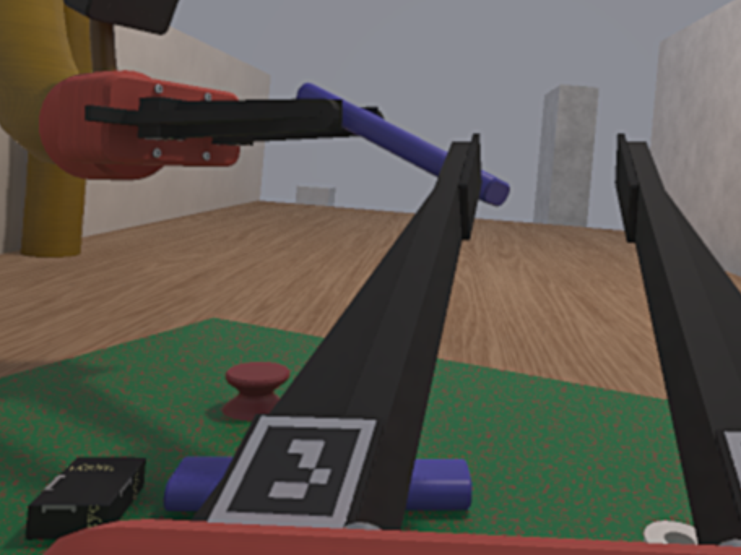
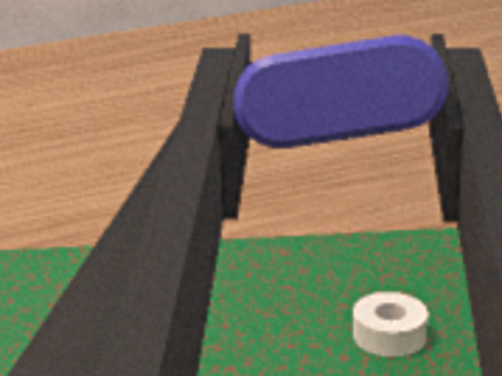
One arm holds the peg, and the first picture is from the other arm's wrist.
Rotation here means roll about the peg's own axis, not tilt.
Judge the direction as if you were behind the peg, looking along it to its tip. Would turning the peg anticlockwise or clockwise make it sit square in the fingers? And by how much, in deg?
9° clockwise
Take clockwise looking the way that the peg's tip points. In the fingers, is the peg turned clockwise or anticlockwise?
Anticlockwise
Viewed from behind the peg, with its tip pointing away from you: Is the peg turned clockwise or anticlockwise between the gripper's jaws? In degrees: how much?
9° anticlockwise
